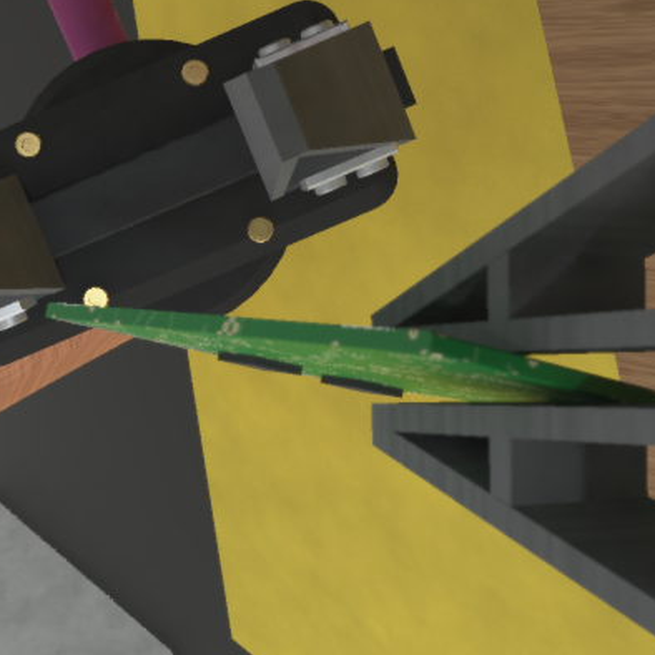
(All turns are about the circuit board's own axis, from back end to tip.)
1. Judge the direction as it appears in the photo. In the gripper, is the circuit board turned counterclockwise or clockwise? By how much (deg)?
Clockwise, 11°
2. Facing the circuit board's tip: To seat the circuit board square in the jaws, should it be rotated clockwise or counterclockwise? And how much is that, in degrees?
Clockwise, 11°
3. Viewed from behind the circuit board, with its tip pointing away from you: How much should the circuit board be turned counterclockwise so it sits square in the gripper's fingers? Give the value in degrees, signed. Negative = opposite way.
11
